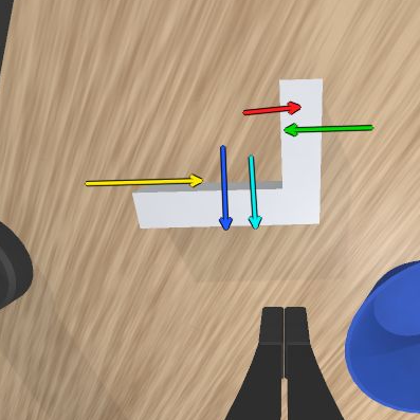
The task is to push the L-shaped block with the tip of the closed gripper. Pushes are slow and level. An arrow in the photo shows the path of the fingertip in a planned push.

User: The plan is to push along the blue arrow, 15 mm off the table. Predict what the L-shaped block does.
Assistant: It slides, and turns counterclockwise by about 20° (seen from above).
